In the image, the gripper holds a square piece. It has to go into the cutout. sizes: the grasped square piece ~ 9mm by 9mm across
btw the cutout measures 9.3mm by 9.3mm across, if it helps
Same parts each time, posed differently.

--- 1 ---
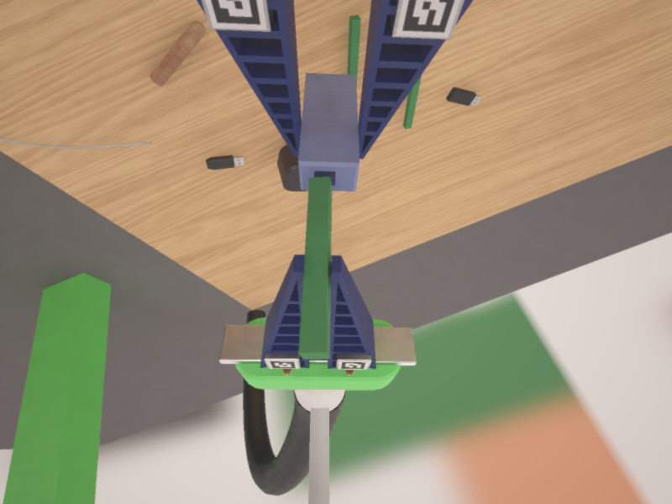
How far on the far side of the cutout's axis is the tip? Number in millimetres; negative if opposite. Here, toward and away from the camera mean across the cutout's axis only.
0.3
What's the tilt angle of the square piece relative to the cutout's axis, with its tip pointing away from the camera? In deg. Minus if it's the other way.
0

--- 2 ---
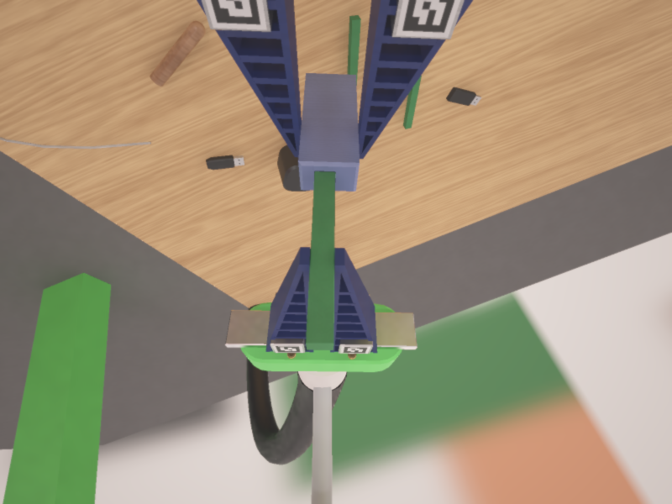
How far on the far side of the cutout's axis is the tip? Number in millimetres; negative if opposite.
0.0
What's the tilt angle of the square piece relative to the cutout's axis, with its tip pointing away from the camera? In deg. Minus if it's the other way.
0

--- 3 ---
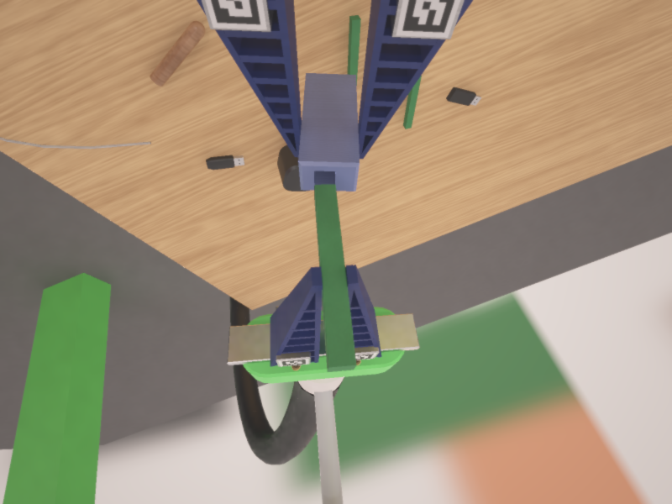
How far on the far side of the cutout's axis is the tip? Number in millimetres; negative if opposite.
0.1
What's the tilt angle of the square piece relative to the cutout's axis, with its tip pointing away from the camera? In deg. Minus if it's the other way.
-2

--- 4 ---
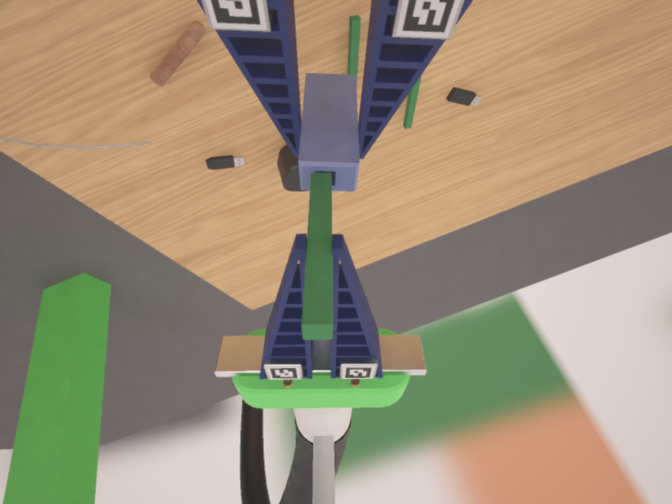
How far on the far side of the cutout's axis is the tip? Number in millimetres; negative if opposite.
0.5
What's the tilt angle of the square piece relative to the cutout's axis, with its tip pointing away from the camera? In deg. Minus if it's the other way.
12

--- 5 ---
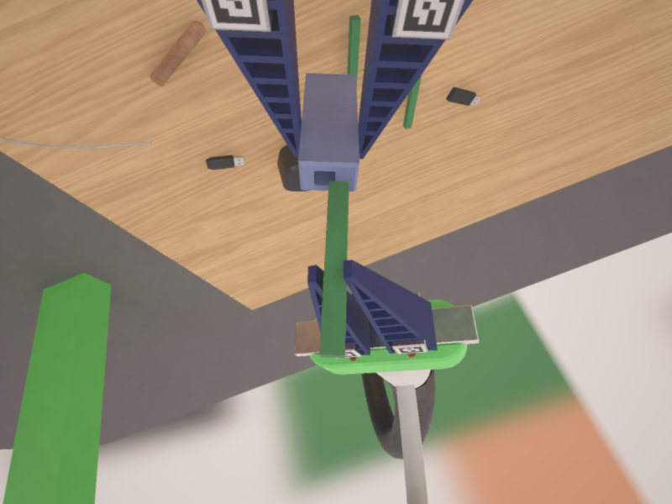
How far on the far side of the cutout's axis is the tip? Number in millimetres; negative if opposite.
4.7
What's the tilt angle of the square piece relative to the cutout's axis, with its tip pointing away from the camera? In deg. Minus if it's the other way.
-7

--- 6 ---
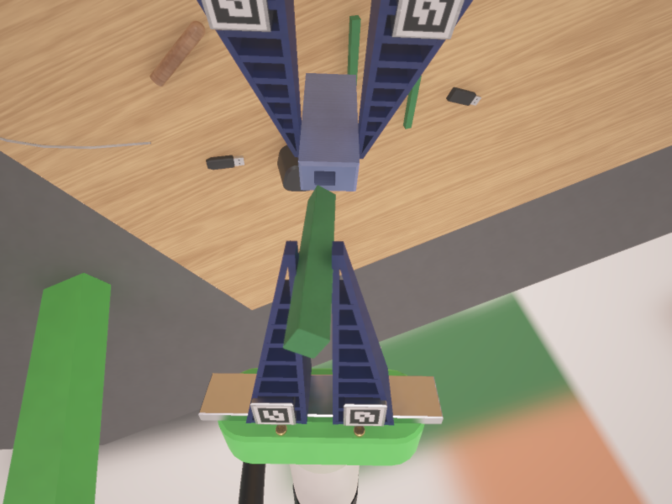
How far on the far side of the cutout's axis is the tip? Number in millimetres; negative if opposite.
-1.3
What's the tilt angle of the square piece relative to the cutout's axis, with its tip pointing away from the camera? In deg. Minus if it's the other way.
22
